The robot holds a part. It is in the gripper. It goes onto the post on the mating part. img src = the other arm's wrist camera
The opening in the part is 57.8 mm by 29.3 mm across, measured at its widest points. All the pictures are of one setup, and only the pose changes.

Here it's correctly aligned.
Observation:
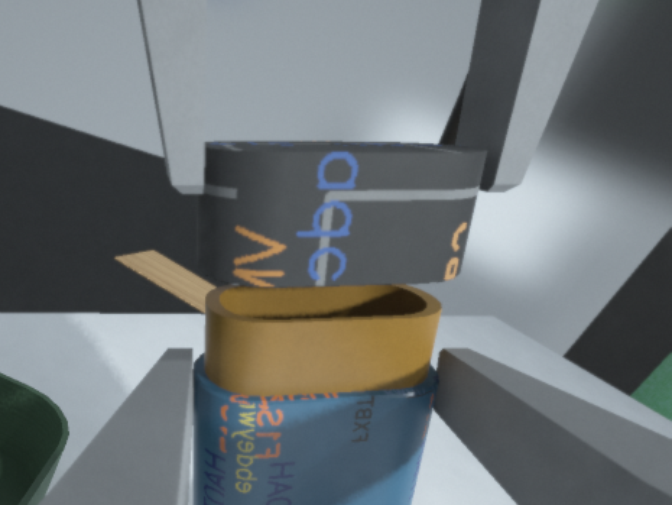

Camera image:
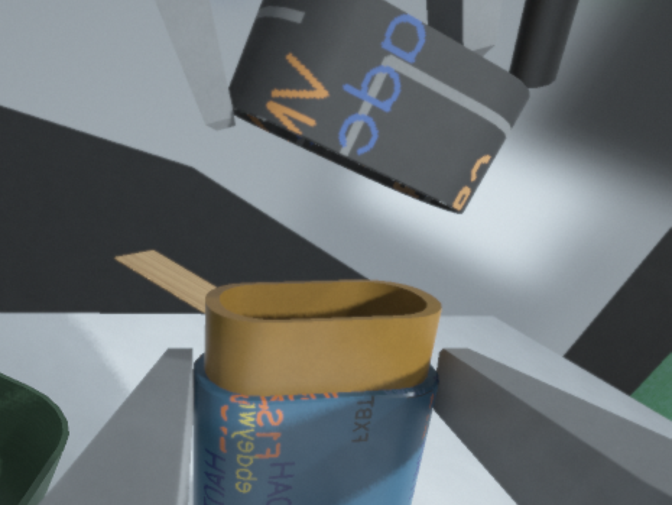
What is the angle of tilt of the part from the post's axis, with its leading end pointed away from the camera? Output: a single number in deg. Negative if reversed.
-8.7
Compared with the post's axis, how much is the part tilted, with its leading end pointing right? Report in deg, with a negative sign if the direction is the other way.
-20.2
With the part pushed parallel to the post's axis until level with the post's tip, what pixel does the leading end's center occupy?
[328, 289]

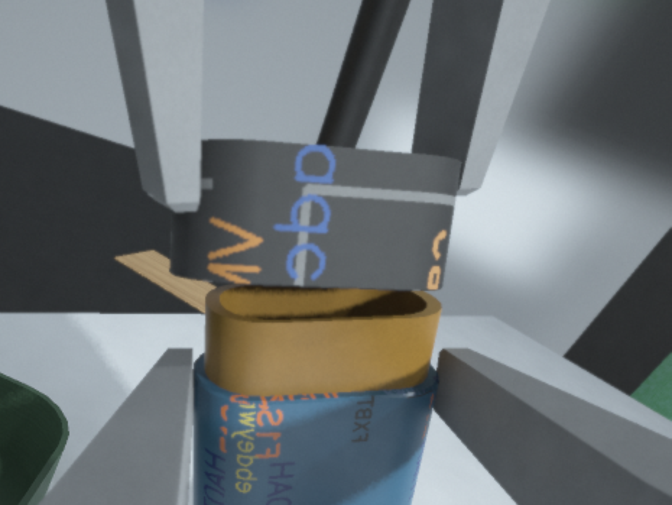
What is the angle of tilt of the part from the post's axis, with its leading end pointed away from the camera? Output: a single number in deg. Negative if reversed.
-12.1
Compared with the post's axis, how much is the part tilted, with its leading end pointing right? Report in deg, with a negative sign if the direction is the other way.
0.2
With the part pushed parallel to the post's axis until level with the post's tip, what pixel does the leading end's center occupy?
[301, 307]
